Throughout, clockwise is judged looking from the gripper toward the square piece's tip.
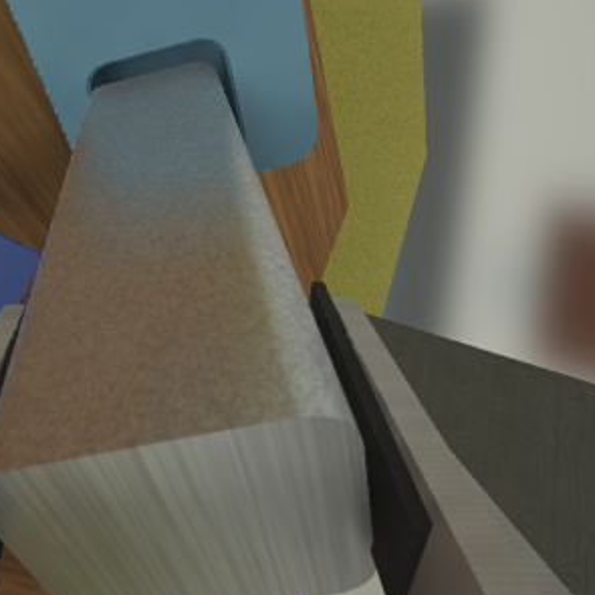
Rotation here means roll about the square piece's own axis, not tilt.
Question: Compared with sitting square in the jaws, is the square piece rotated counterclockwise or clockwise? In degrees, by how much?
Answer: 13° counterclockwise

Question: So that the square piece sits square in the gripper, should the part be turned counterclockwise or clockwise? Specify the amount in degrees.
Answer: 13° clockwise
